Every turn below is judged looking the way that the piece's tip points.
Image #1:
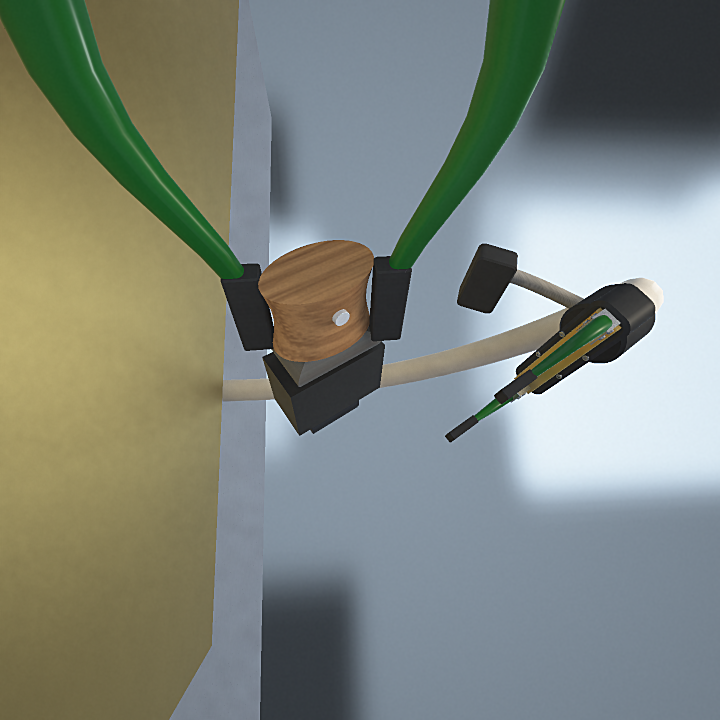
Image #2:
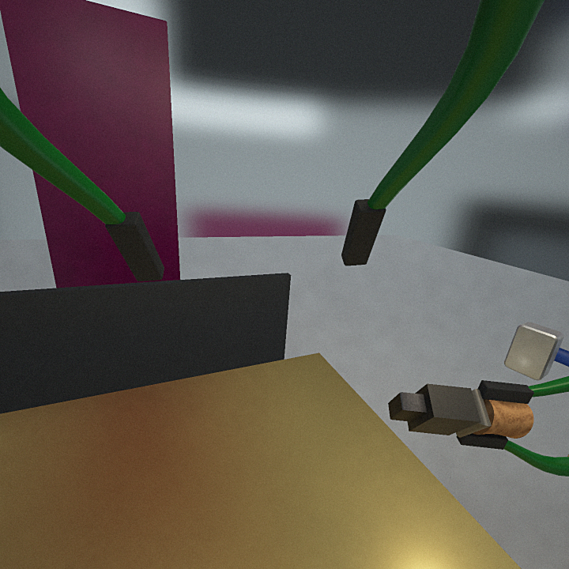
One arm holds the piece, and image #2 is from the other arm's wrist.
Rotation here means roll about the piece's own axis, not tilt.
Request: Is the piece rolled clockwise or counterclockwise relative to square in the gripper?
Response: counterclockwise
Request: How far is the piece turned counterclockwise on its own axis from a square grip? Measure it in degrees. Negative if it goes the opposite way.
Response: 29
